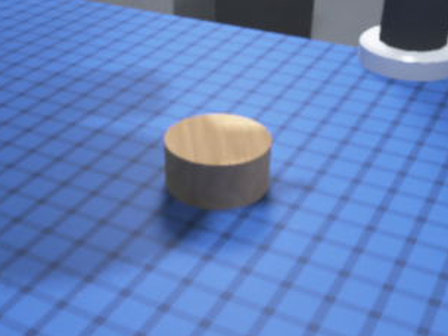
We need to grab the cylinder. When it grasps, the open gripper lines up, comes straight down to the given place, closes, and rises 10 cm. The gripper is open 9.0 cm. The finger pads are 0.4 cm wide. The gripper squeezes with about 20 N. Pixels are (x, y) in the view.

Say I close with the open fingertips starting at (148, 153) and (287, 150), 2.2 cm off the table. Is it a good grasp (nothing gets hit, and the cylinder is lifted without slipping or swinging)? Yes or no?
Yes
